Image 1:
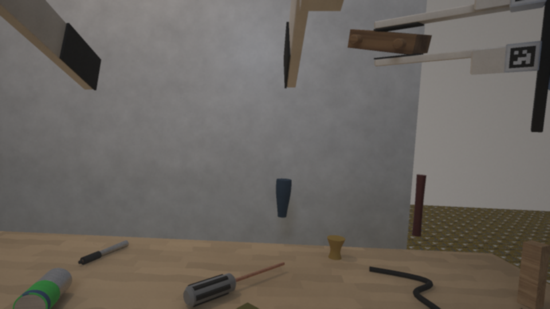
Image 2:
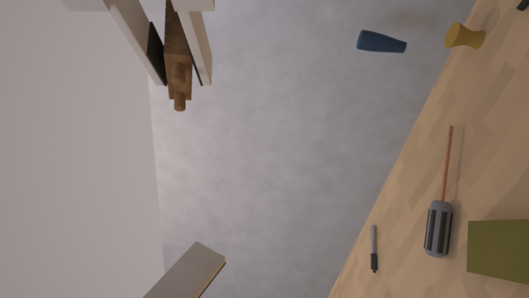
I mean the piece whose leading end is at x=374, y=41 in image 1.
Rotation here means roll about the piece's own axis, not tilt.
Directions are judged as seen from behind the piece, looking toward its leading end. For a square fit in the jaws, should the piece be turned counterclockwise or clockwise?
Clockwise

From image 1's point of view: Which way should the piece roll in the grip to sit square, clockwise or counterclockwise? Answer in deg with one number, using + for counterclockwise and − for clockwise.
13

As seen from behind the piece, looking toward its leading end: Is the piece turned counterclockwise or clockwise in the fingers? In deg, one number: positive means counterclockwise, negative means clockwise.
13

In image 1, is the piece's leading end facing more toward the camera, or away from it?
Toward
